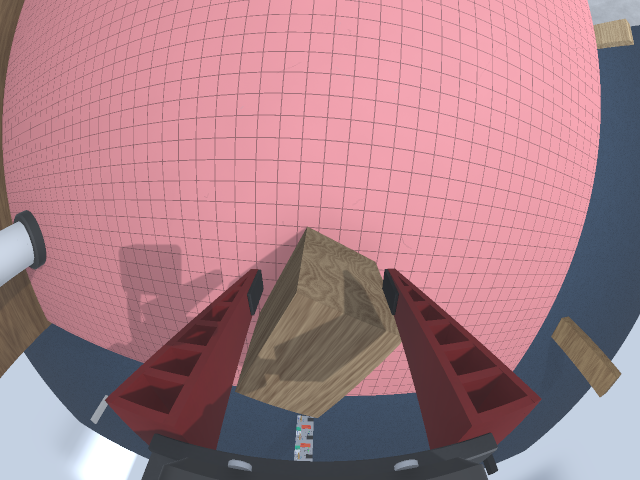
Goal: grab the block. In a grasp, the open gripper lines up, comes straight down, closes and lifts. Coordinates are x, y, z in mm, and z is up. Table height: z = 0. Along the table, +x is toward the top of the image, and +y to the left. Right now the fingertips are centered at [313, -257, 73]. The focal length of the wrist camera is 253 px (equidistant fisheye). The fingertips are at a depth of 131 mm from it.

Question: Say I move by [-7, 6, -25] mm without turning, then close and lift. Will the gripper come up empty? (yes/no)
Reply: yes
